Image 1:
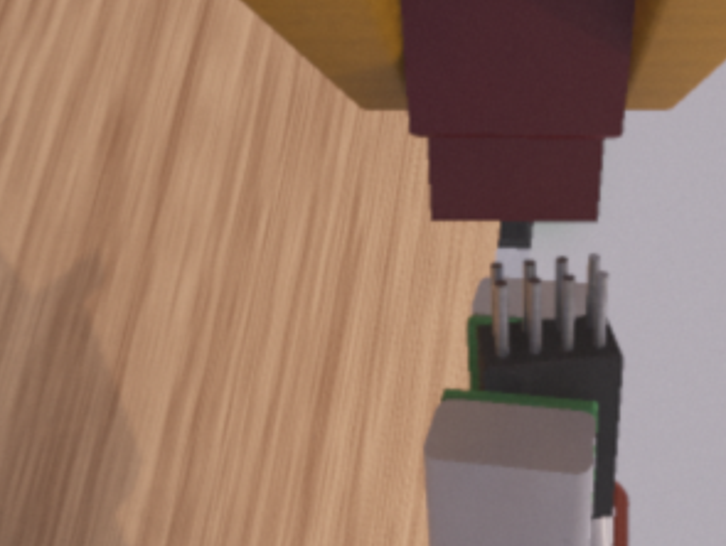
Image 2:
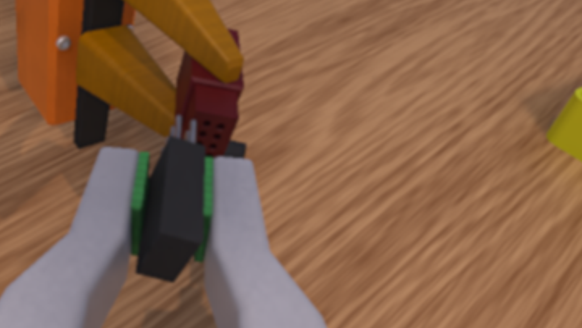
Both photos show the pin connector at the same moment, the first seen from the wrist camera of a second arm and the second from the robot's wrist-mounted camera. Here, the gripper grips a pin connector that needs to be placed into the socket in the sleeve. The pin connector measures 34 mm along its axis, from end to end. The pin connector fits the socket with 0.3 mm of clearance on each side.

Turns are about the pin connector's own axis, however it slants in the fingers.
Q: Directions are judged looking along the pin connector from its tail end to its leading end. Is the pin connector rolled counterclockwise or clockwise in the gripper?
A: Clockwise

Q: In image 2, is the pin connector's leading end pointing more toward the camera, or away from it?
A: Away

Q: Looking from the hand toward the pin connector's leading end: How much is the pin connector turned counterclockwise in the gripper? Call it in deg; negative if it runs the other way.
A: -16.6

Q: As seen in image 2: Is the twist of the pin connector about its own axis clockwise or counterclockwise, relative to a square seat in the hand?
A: Clockwise
